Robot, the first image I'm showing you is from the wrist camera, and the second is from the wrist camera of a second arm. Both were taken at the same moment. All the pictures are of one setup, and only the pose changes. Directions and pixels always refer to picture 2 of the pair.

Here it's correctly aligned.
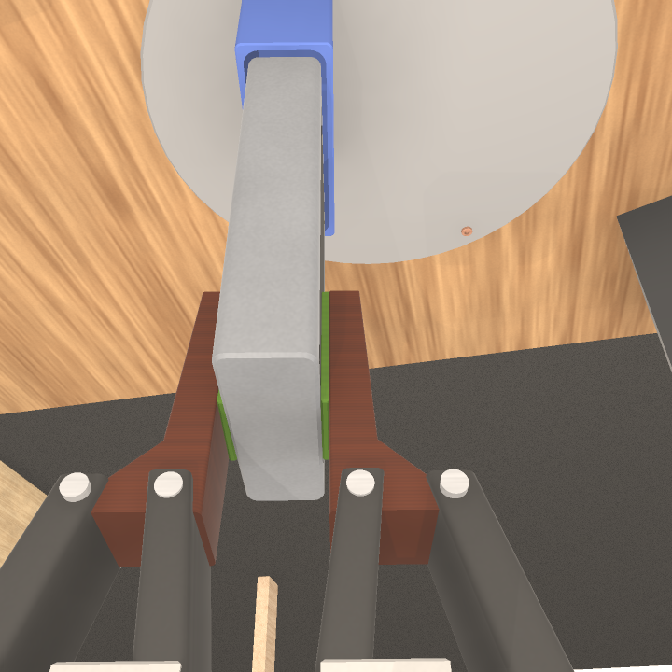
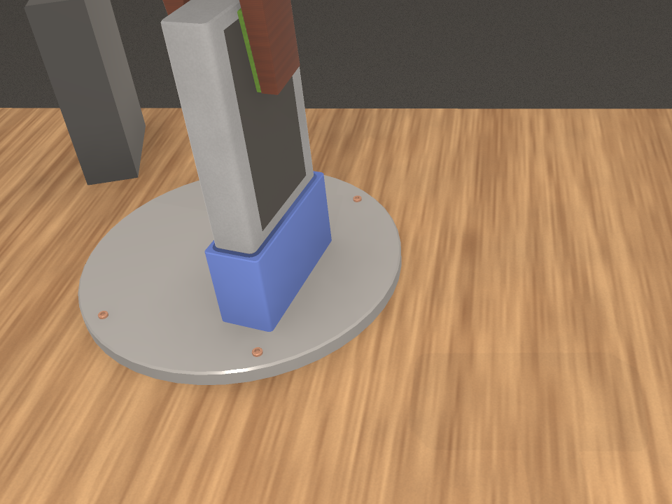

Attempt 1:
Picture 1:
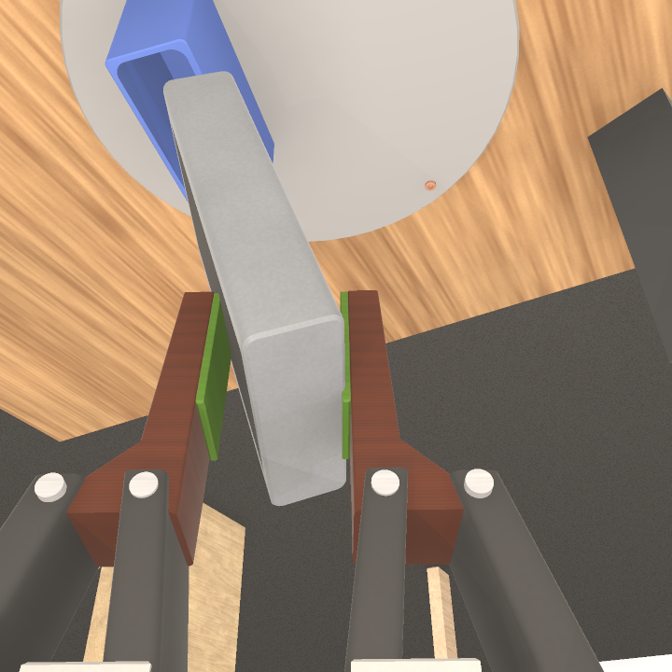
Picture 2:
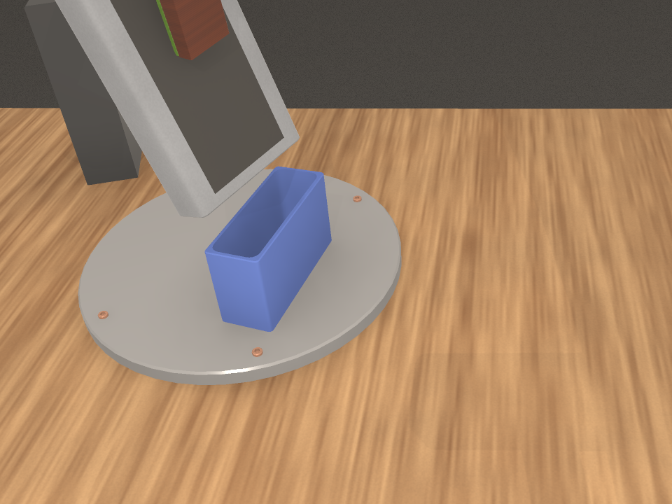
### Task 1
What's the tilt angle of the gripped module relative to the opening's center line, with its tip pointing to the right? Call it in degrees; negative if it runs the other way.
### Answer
15
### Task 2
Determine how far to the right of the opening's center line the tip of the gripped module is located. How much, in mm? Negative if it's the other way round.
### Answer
-7.2
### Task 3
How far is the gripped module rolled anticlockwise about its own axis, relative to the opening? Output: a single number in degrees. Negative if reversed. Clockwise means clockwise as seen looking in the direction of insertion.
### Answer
-15
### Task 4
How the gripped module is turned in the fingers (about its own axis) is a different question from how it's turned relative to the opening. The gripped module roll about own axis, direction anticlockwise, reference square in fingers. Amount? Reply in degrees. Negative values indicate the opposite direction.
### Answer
1
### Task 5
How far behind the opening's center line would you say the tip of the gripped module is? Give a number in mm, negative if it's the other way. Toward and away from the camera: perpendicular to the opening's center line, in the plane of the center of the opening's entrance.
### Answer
3.5
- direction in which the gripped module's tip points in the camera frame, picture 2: [0.38, 0.80, 0.47]
